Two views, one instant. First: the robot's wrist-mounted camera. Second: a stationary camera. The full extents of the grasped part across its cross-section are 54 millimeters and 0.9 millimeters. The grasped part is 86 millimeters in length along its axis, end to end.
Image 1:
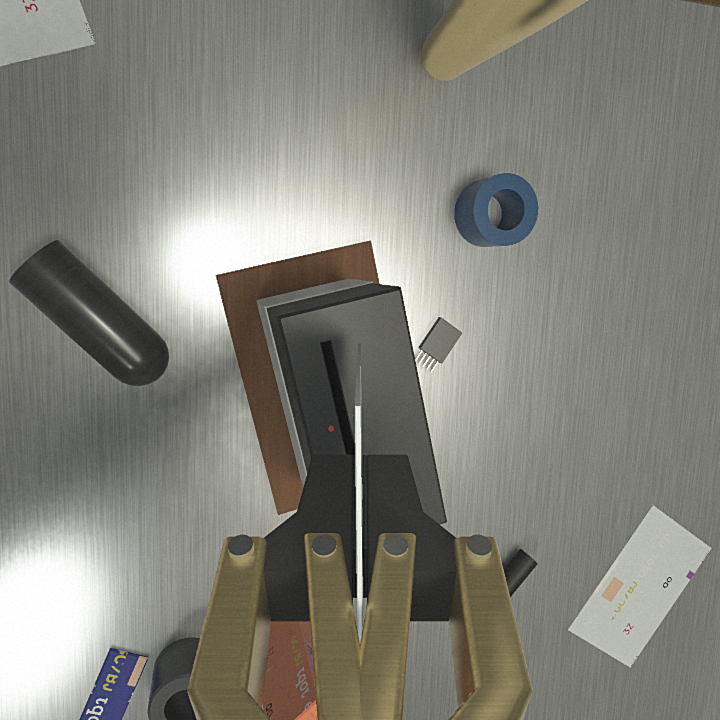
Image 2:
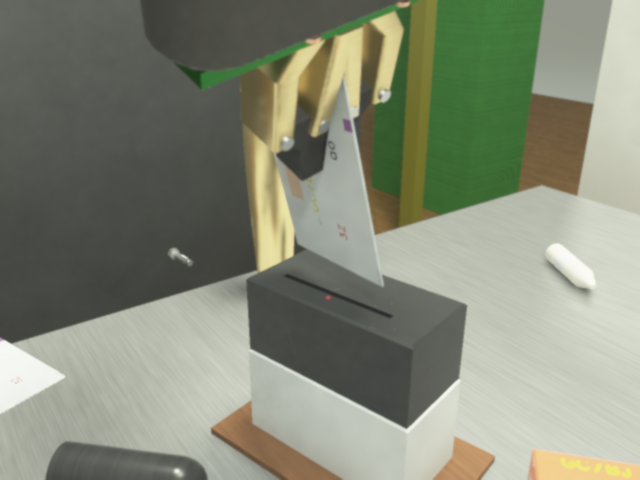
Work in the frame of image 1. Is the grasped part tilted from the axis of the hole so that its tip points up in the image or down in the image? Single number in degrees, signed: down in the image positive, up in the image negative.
1.0
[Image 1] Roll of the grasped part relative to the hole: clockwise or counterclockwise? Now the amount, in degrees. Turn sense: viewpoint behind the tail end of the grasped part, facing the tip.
Clockwise, 11.9 degrees
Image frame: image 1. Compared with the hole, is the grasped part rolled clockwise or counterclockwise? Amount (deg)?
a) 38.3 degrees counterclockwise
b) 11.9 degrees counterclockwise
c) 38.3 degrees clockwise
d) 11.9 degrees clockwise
d
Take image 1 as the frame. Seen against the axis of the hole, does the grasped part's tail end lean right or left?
Left
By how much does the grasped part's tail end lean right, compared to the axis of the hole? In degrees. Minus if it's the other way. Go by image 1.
-14.0
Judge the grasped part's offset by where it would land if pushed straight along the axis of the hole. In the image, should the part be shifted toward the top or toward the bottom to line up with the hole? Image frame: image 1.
Toward the bottom
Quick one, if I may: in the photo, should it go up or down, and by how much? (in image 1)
Down, 1.4 mm
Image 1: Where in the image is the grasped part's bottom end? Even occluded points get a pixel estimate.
(360, 430)
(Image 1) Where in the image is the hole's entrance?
(344, 424)
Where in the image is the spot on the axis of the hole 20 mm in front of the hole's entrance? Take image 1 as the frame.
(359, 441)
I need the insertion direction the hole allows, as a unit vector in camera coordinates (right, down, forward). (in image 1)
[-0.24, -0.16, 0.96]
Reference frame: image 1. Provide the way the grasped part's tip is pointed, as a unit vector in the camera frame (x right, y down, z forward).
[0.00, -0.14, 0.99]
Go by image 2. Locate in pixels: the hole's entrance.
(335, 294)
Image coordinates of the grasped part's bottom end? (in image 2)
(337, 263)
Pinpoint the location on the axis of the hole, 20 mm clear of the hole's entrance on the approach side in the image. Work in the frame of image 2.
(335, 250)
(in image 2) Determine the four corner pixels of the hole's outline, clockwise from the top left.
(283, 275), (288, 273), (394, 314), (389, 317)
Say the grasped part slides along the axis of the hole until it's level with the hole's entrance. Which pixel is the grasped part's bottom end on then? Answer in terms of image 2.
(337, 291)
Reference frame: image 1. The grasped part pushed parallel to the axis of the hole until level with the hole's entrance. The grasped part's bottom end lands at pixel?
(350, 419)
